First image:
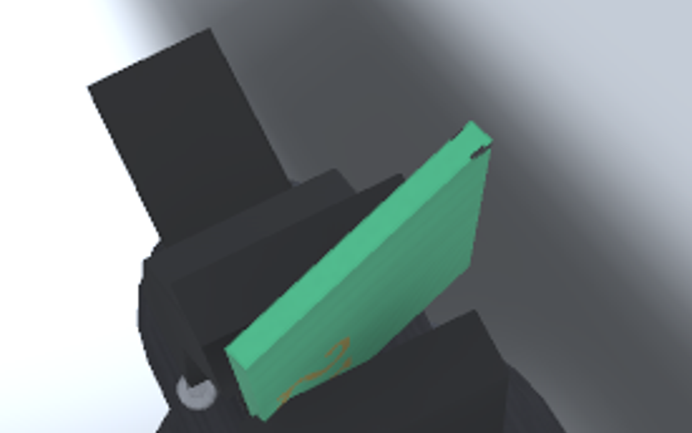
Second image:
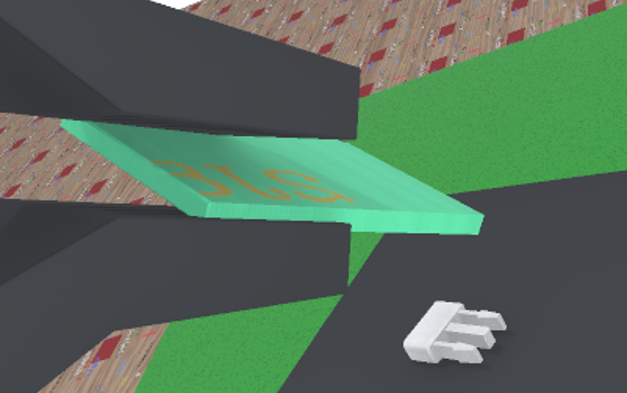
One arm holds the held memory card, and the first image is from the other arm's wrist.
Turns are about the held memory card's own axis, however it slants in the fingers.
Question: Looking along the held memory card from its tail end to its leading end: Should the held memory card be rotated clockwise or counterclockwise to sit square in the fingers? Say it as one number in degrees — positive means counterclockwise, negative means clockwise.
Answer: 18
